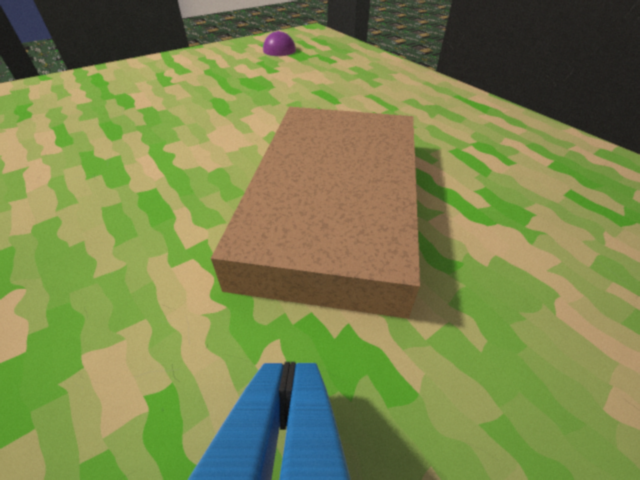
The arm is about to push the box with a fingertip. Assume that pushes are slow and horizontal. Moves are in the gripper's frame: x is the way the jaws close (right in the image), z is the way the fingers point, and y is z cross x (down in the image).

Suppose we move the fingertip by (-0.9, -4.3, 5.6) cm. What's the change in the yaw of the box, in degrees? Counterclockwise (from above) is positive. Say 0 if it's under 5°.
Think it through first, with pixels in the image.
The push goes from (290, 378) to (280, 235).
In the image, it goes mostly up.
The center of mass is at (335, 188).
The push's line passes left of the center of mass.
Pushing up, left of the center of mass, turns it clockwise.
Answer: -8

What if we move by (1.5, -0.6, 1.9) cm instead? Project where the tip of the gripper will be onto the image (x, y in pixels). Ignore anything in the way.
(331, 339)

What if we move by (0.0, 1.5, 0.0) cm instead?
(291, 417)

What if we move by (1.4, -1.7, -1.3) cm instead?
(333, 350)
